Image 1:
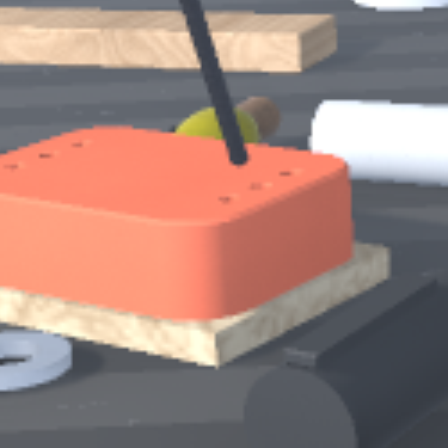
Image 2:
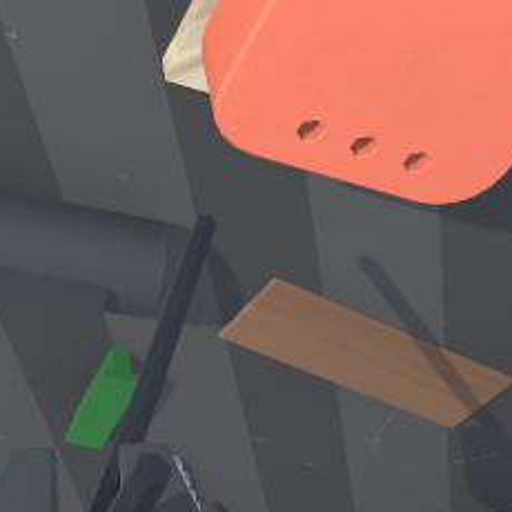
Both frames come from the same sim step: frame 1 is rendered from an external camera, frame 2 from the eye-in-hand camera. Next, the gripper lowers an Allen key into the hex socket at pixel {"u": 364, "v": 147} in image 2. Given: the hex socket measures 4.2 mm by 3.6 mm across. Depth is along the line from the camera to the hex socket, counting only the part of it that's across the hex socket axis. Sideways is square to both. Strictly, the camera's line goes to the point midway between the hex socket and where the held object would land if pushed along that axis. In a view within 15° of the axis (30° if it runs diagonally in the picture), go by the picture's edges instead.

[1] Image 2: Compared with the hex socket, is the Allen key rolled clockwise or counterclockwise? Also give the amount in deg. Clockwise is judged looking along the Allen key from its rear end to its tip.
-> Hard to tell from this view: probably between 14.0° clockwise and 18.0° counterclockwise. I'd look again from closer, or from another side.

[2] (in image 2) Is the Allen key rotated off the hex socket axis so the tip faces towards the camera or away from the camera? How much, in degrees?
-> 12.6° away

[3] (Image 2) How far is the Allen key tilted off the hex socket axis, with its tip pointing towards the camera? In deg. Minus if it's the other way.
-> -12.6

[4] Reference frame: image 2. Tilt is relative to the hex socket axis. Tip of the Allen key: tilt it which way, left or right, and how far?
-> 15.2° to the left

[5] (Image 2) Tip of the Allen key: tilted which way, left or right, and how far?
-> 15.2° to the right
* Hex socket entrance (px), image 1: (261, 185)
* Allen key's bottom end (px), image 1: (240, 161)
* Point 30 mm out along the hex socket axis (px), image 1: (251, 26)
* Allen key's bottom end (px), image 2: (205, 222)
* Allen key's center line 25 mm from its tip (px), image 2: (168, 328)
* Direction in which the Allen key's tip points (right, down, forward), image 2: [0.32, -0.52, 0.79]
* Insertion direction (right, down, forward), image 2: [0.00, -0.64, 0.77]
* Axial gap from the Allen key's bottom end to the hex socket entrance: 11.8 mm
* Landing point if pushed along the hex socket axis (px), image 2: (197, 173)
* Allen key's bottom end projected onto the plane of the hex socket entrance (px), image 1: (244, 227)
